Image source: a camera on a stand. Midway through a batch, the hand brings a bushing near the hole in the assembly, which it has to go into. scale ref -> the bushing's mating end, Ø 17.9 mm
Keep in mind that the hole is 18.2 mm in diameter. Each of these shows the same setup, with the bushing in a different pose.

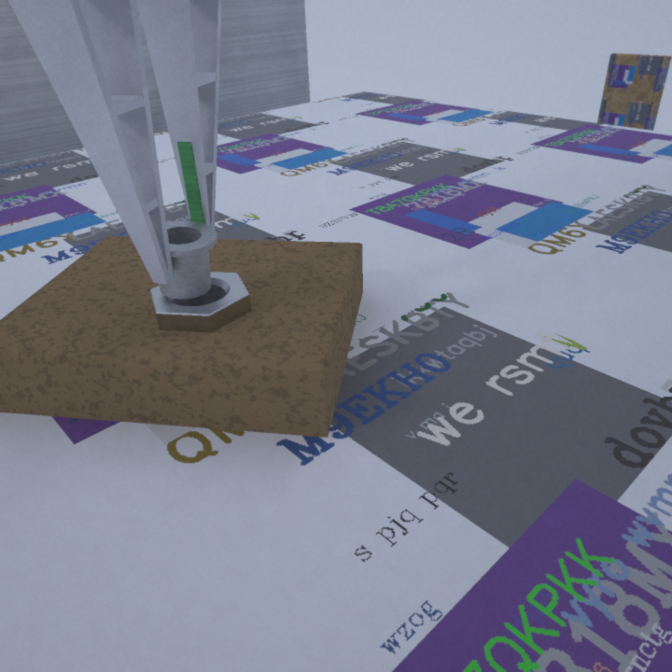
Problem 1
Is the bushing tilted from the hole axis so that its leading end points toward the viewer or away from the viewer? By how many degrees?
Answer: Away, 4°
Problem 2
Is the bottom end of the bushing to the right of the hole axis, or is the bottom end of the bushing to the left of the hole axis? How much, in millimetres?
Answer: Left, 4 mm
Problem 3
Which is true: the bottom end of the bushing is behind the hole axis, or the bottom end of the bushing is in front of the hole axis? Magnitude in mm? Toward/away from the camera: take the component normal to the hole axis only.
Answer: Behind, 3 mm
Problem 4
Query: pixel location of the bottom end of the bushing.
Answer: [185, 286]
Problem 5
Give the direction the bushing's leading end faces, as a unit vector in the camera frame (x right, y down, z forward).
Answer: [-0.06, 0.82, 0.56]

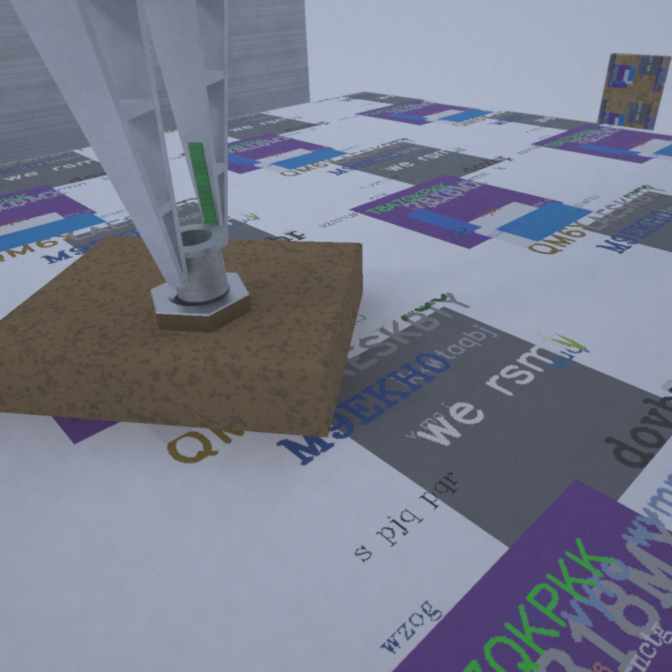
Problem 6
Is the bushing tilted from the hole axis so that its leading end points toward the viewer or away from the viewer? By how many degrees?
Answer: 0°
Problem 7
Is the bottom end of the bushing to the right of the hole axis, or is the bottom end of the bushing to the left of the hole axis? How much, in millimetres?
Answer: Right, 1 mm
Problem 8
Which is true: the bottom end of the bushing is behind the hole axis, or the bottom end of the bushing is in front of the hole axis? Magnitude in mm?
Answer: In front, 2 mm
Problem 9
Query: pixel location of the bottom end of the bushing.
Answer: [203, 289]
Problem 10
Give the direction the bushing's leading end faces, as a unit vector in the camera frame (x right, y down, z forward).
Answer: [0.07, 0.84, 0.54]

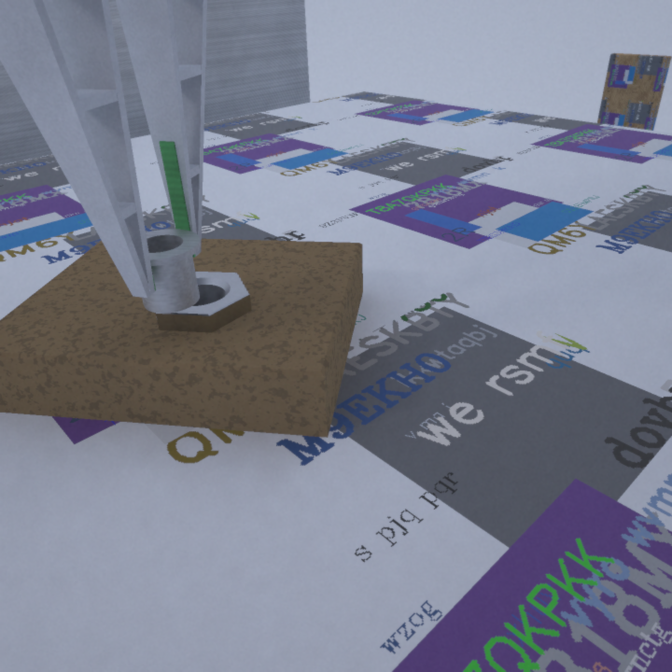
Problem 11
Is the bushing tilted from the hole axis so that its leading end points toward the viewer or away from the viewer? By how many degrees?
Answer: 0°
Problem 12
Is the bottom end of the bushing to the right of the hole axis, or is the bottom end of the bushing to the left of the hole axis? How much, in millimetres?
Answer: Left, 9 mm
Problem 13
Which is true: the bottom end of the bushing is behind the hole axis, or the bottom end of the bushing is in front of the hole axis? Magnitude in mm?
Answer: In front, 14 mm
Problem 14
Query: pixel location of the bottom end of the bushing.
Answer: [172, 299]
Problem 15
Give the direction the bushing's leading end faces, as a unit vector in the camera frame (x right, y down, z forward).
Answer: [0.04, 0.85, 0.53]

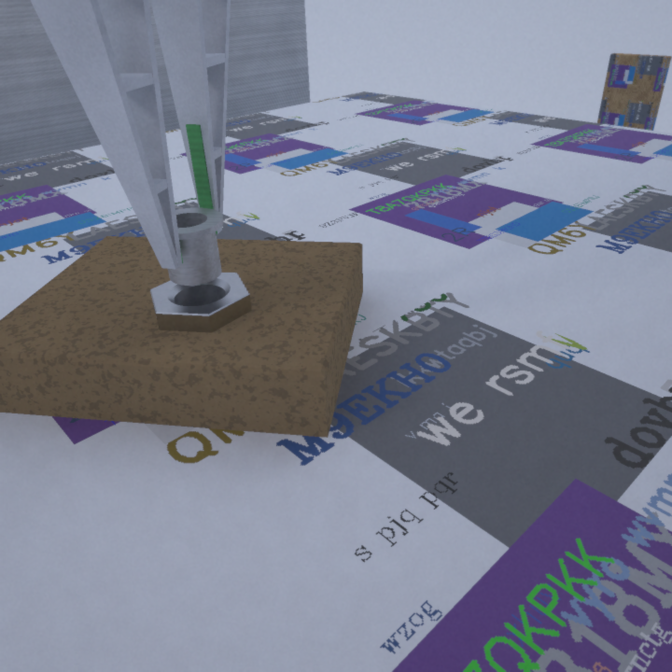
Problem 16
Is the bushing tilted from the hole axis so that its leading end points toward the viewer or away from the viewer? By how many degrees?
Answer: 0°
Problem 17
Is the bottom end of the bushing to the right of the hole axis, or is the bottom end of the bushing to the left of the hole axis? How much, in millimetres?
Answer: 0 mm
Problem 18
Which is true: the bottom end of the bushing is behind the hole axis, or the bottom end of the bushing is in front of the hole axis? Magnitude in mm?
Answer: 0 mm
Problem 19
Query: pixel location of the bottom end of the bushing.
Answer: [195, 273]
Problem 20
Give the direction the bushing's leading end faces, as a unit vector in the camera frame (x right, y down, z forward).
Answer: [0.04, 0.85, 0.53]

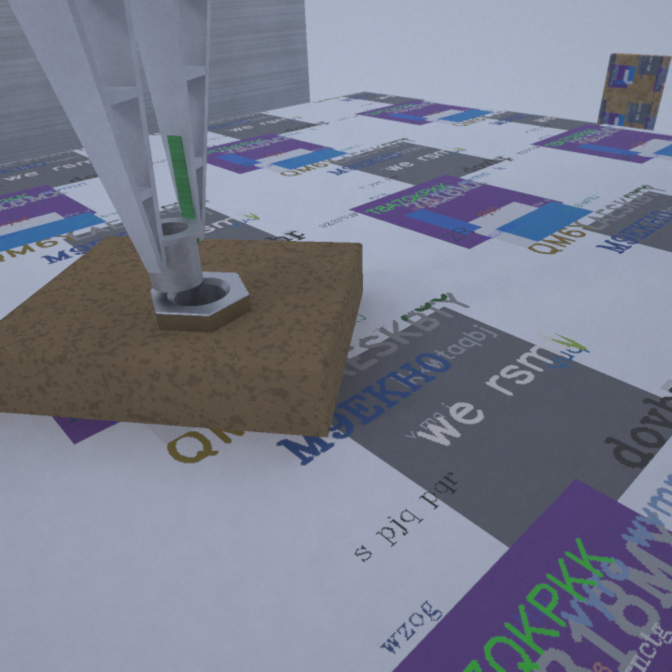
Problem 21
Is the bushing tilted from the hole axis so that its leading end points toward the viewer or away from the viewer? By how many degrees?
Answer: Toward, 2°
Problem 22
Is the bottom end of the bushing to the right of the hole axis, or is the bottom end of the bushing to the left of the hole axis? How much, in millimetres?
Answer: Left, 7 mm
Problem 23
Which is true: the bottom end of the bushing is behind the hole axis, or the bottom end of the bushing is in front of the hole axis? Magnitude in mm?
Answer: Behind, 4 mm
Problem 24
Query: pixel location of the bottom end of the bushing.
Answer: [177, 281]
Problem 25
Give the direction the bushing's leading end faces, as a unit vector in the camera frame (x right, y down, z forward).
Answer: [0.05, 0.87, 0.49]

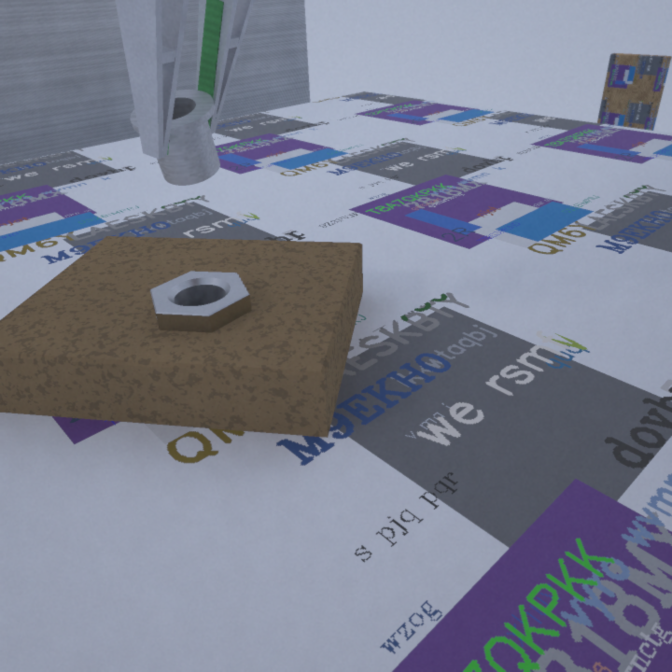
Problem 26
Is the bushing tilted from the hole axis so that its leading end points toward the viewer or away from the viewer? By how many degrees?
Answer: Away, 14°
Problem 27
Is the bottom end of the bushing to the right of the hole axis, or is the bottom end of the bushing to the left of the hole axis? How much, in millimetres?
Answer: Right, 5 mm
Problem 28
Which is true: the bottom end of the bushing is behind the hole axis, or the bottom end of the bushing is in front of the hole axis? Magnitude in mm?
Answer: In front, 3 mm
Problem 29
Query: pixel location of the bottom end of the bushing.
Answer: [191, 169]
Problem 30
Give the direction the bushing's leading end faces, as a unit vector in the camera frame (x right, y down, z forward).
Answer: [0.11, 0.67, 0.73]

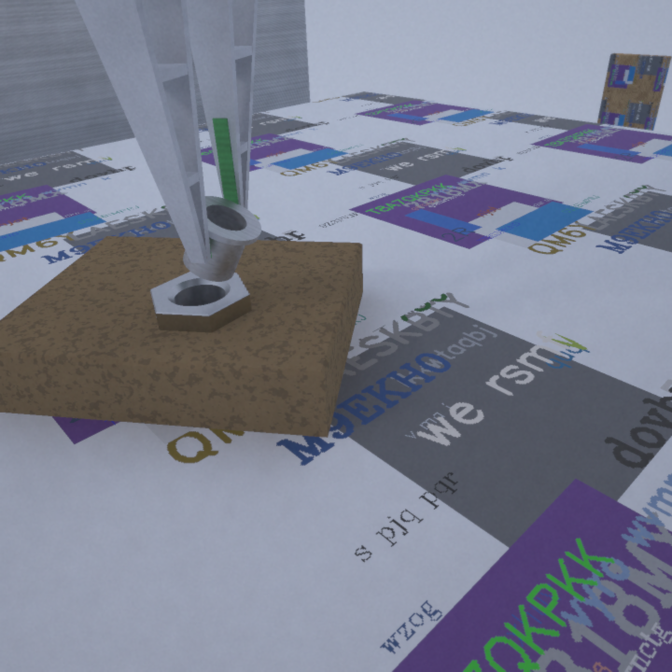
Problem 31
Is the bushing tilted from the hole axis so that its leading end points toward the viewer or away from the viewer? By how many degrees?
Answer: Away, 14°
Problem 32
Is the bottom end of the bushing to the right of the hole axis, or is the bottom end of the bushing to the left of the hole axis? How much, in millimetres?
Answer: Right, 5 mm
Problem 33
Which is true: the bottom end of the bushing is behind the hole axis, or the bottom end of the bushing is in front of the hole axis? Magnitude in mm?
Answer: In front, 2 mm
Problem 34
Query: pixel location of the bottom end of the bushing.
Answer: [209, 264]
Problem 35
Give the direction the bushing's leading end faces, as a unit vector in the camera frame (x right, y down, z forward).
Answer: [-0.41, 0.71, 0.58]
